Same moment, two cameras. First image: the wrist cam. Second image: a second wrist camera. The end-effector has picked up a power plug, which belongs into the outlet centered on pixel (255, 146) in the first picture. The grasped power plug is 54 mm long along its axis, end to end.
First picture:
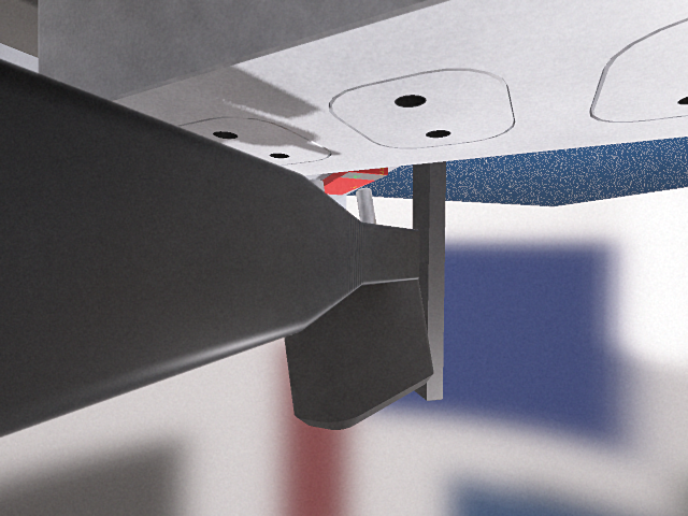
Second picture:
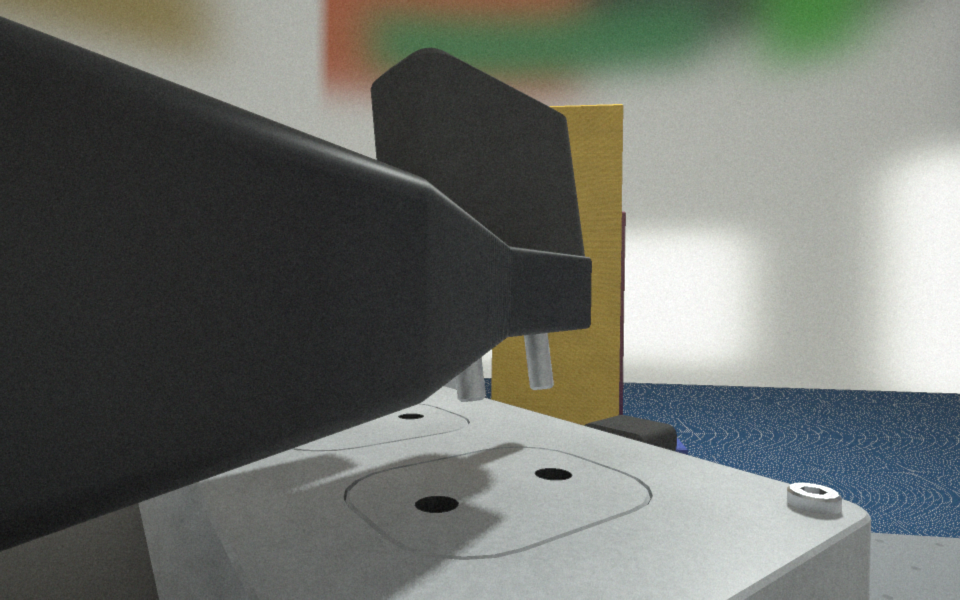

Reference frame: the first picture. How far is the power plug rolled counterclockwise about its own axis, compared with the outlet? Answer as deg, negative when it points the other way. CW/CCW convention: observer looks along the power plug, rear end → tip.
13
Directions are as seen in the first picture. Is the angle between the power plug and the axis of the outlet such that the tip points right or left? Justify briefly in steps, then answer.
Tip at (340, 185)
50 mm back along its center line: (370, 385)
If it were straight, that would be at (337, 381)
The difference has a component of 28.8 px right
At about 3.97 px/mm, that's 28.8 / 3.97 = 7.3 mm
Its rear end leans asin(7.3 / 50) = 8° that way, so its tip points left
=> Left
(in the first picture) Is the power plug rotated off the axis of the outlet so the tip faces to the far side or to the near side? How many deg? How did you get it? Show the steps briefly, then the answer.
If it were straight, the power plug would be seen about 80° from end-on
It's seen about 74° from end-on
Its rear end leans 80 - 74 = 6° to the near side, so its tip points to the far side
=> 6° to the far side
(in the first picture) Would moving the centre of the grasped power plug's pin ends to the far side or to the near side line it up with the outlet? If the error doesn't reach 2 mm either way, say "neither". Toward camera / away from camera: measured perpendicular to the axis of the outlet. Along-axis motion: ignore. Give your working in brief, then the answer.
The first picture: tip at (340, 185), outlet at (255, 146)
The second picture: tip at (509, 394), outlet at (499, 487)
Let g be the gap along the axis, d the offset away from the first picture's camera, and s the offset to the right in the first picture
s ≈ 21.0 mm
In the first picture it looks 8.0 mm out along the axis: 0.96 g + 0.26 d - 0.03 s = 8.0
In the second picture it looks 1.5 mm across the axis (right is positive): 1.0 d - 0.06 s = 1.5
Solving: g = 8.2 mm, d = 2.8 mm
=> Near side
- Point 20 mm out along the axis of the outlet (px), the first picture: (254, 229)
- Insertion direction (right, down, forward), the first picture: [0.01, -1.00, -0.01]
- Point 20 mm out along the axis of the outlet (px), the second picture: (501, 334)
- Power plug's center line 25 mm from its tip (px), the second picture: (493, 250)
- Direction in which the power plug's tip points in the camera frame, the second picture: [0.11, 0.99, -0.13]
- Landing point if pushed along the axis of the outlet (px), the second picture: (509, 442)
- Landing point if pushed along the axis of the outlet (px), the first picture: (340, 153)
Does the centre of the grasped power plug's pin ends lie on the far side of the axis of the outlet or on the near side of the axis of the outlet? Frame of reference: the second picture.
Far side
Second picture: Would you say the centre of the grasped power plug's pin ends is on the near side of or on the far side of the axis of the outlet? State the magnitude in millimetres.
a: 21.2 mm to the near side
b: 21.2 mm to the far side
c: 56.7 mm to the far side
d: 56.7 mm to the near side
b
